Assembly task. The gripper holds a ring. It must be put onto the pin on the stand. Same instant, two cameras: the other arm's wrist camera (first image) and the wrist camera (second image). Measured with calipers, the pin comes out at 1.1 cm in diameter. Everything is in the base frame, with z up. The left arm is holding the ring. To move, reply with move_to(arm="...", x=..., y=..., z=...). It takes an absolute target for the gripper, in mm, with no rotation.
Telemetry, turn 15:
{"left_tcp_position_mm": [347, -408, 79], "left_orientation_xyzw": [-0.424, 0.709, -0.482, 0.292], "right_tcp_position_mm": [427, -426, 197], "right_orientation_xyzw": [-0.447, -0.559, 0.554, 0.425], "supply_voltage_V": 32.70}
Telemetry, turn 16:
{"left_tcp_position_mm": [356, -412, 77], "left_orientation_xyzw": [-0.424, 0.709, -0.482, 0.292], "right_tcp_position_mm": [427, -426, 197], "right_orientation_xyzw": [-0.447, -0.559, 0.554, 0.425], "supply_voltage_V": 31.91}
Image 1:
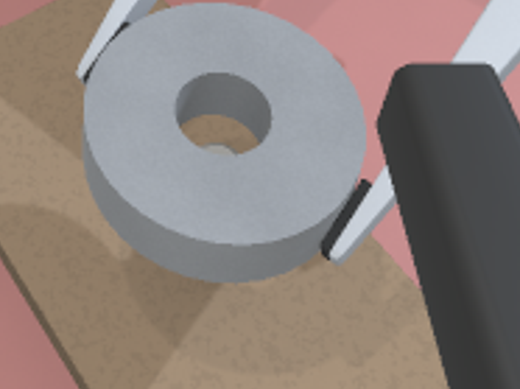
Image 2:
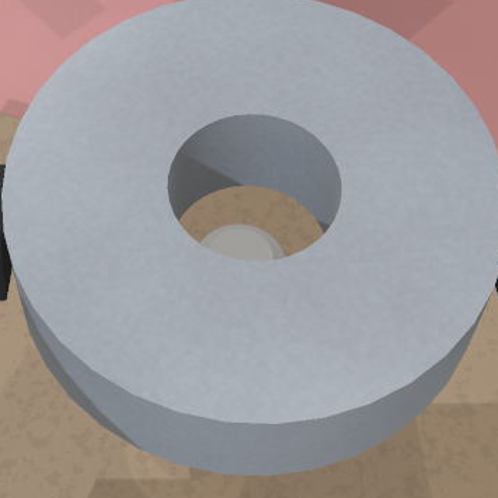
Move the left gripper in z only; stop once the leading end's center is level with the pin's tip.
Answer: move_to(arm="left", x=356, y=-412, z=75)
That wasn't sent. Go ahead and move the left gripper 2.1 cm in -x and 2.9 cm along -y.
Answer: move_to(arm="left", x=335, y=-441, z=77)
